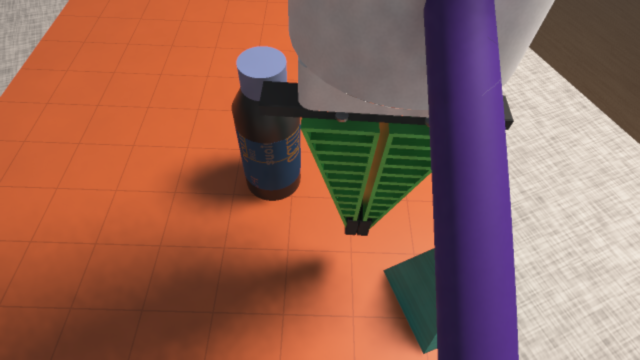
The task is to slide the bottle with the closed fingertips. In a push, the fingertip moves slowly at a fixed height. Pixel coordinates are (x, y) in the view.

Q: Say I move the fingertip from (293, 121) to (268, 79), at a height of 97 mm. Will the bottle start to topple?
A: Yes
